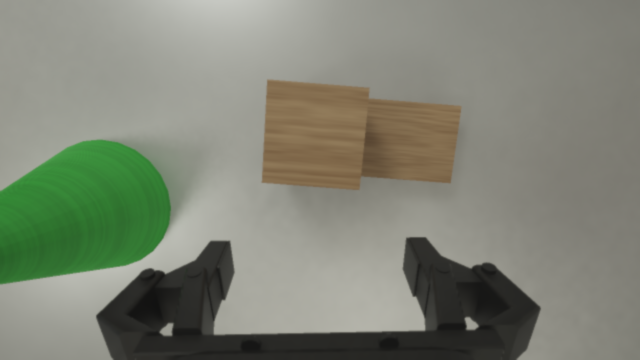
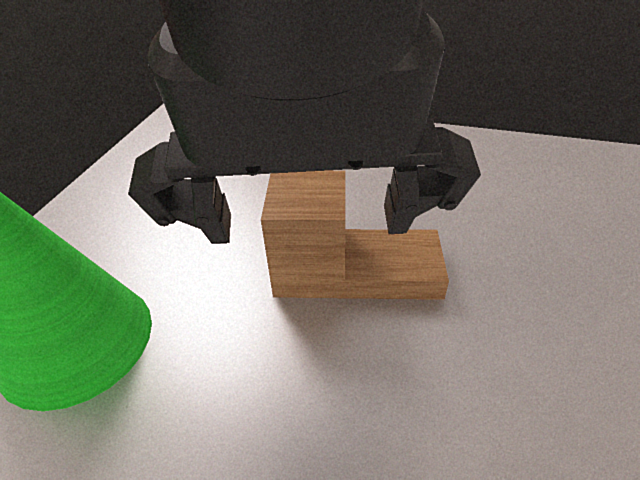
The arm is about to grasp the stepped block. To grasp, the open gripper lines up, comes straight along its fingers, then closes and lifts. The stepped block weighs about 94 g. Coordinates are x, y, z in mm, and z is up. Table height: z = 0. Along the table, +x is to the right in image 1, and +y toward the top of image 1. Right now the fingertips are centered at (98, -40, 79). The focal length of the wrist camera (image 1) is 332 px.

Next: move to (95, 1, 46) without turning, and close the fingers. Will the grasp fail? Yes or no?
No

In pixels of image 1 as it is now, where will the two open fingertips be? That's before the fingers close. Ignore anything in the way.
(240, 147) and (383, 145)
